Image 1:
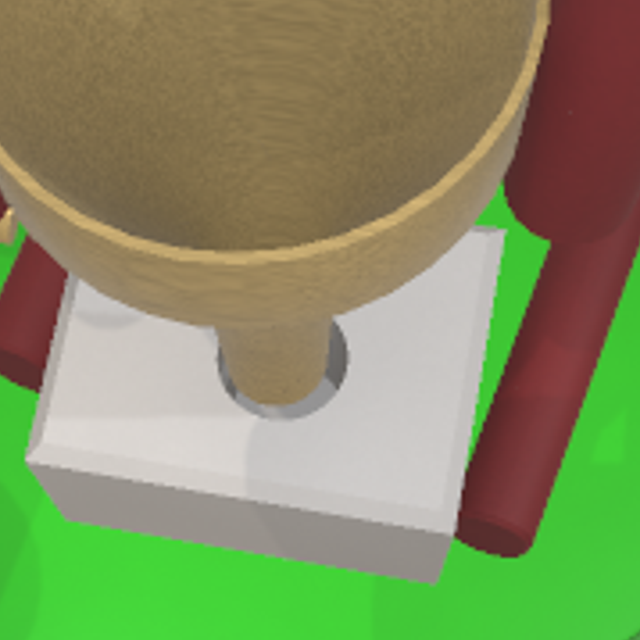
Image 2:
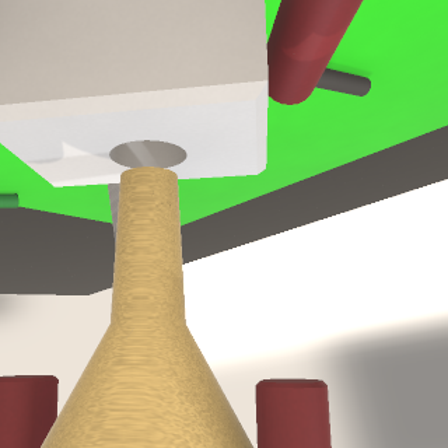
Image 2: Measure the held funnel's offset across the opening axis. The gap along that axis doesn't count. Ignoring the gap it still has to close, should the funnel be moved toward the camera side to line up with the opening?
Yes

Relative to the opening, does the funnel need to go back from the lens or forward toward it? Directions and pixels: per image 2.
Forward toward the lens, 2 mm.

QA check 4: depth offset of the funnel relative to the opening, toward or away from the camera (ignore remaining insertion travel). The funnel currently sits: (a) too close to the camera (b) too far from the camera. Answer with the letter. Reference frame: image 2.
b
